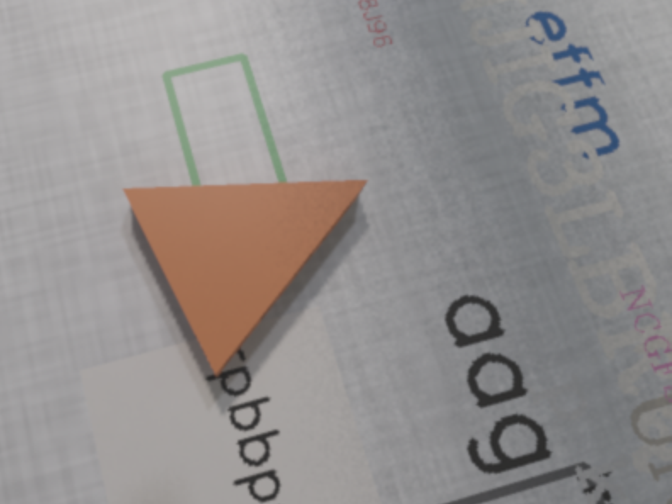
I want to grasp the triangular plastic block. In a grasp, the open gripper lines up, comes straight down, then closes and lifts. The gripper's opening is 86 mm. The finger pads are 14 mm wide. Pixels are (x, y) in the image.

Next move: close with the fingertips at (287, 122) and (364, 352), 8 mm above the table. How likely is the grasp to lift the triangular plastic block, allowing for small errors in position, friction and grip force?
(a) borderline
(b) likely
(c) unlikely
a
